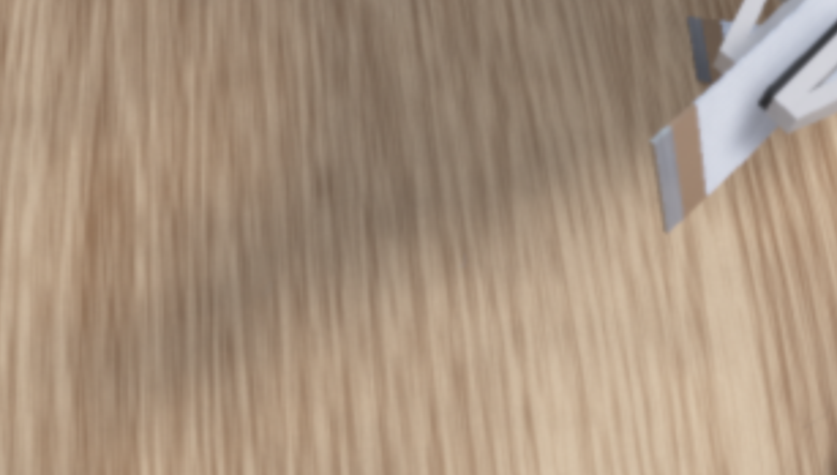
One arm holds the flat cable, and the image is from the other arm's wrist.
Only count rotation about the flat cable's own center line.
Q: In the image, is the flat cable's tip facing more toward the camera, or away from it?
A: Toward
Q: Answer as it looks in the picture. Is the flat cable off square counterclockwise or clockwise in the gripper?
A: Counterclockwise
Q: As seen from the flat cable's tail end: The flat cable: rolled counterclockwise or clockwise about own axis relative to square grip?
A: Clockwise
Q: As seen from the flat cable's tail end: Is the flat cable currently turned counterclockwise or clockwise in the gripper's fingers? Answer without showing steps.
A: Clockwise
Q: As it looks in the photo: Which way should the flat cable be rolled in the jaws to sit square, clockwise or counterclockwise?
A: Clockwise
